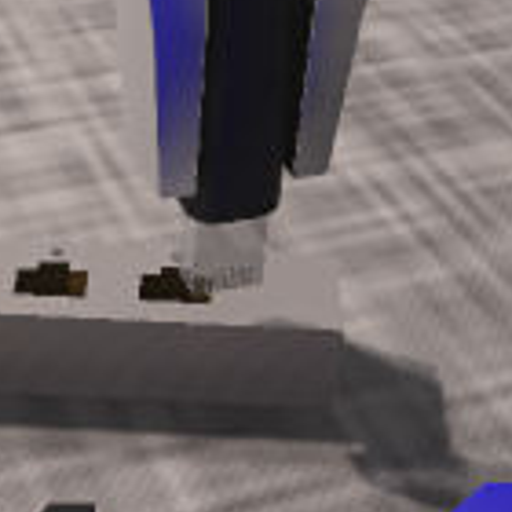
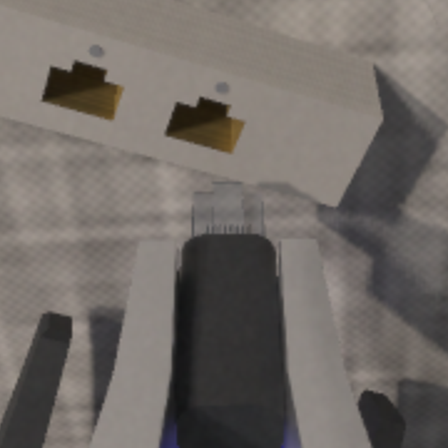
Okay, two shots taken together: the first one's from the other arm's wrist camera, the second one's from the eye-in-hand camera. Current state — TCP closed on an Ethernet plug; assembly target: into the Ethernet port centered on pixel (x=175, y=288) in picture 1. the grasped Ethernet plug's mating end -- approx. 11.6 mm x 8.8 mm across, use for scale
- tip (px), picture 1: [220, 279]
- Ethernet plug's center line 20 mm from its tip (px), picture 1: [227, 170]
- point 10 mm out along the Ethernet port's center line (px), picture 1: [178, 241]
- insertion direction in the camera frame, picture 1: [-0.03, 0.77, 0.63]
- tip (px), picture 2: [227, 208]
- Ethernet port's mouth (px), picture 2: [204, 128]
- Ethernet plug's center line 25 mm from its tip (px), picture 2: [228, 307]
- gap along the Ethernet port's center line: 9 mm
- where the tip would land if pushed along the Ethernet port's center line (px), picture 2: [227, 175]
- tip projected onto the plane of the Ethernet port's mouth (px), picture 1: [216, 322]

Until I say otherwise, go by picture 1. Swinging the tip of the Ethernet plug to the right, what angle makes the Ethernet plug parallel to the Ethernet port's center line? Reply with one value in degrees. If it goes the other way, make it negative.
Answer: -1

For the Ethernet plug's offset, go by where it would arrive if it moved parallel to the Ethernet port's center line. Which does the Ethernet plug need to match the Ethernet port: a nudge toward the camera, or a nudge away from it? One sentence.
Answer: It needs a nudge away from the camera.

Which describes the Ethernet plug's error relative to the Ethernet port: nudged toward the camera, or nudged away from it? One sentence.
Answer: It's nudged toward the camera.

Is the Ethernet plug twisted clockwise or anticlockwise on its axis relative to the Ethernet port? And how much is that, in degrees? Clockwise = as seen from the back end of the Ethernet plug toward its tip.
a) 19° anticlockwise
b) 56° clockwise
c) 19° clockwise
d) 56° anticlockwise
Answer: a

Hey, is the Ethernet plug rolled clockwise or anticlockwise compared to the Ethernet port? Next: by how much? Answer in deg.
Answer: 19° anticlockwise

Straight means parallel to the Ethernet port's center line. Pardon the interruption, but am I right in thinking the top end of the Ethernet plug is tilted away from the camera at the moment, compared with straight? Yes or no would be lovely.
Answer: Yes

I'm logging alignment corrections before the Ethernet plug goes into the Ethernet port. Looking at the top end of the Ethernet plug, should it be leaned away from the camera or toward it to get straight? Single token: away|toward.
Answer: toward

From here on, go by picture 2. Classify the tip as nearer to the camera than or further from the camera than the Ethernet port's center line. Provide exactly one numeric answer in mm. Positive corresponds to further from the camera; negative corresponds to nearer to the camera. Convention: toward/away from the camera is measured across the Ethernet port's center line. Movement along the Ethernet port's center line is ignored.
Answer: 10

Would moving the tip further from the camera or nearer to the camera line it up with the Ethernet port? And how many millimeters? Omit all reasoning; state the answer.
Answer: 10 mm nearer

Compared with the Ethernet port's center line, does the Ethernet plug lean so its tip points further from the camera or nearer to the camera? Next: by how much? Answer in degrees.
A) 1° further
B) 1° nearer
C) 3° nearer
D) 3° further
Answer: D

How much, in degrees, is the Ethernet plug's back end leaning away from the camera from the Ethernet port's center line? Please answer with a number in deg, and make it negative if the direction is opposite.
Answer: -3
